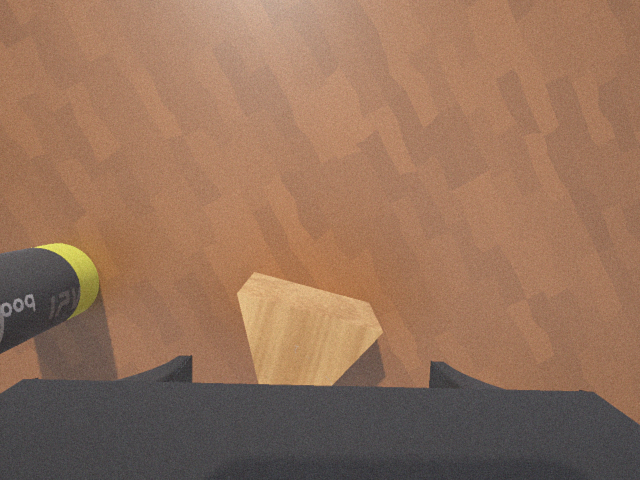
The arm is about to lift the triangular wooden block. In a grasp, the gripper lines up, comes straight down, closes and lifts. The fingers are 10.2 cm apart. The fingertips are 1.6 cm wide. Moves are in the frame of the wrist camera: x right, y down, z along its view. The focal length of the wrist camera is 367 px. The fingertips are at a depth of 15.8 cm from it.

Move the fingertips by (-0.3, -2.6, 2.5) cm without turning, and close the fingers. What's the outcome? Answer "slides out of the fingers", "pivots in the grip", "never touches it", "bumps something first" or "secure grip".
secure grip
